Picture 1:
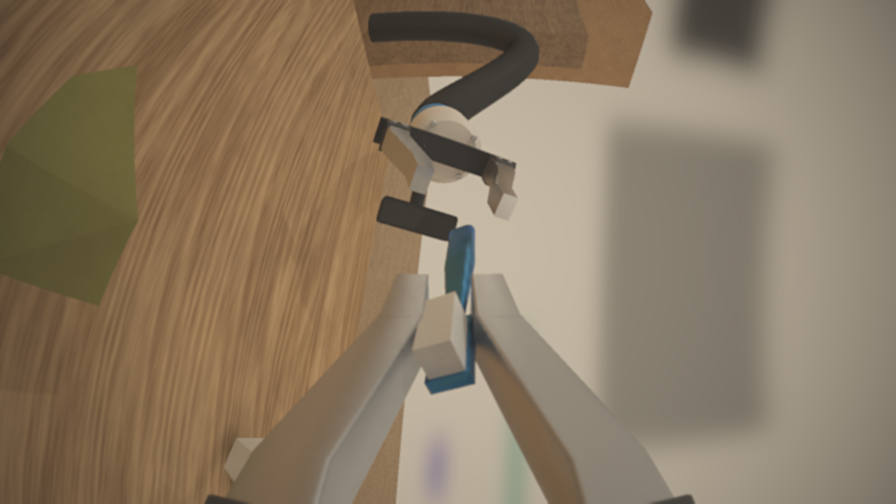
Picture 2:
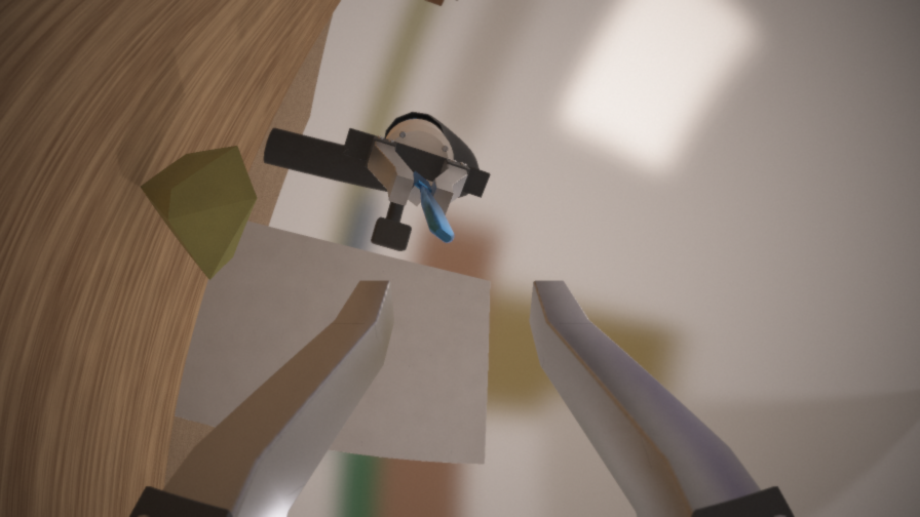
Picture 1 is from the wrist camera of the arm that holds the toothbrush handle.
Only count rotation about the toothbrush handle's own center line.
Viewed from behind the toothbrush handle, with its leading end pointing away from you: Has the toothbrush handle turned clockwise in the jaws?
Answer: No

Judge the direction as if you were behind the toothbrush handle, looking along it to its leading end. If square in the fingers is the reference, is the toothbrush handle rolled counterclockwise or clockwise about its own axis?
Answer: Counterclockwise

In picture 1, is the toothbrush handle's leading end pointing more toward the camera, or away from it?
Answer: Away
